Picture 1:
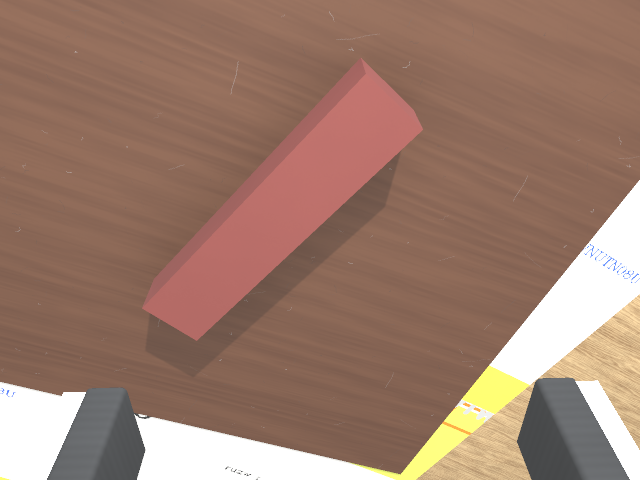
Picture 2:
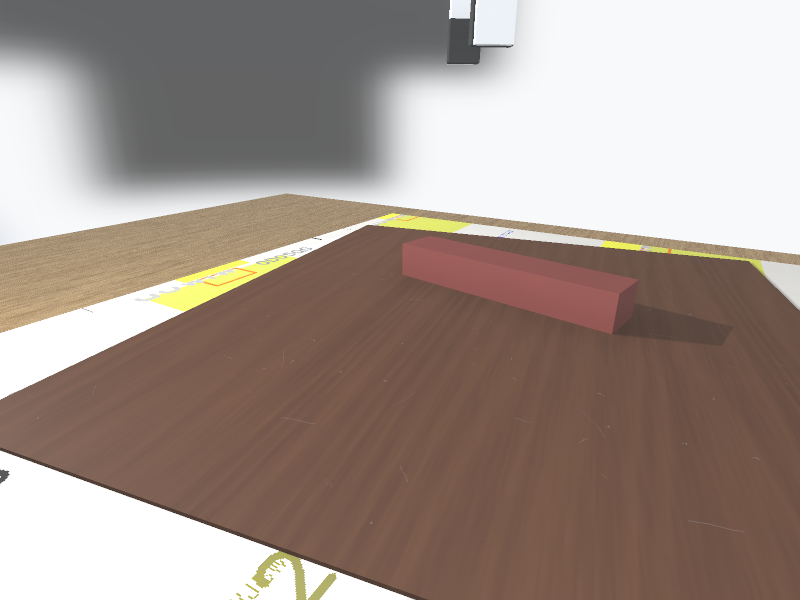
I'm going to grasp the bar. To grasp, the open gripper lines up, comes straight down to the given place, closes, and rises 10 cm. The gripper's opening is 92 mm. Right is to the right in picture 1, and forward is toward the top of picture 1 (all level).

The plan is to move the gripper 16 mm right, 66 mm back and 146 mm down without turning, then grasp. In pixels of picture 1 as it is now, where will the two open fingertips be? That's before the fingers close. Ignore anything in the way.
[264, 273] and [434, 269]

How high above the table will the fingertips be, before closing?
9 mm

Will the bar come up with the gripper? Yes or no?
No

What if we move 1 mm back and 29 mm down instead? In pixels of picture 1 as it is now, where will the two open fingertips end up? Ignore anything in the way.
[166, 339] and [488, 332]

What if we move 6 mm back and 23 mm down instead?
[163, 365] and [492, 358]

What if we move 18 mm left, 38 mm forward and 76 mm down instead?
[124, 143] and [412, 138]

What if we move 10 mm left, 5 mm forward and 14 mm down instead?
[109, 360] and [471, 352]

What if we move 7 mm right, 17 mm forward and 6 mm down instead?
[162, 350] and [564, 342]

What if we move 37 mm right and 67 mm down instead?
[299, 256] and [564, 250]
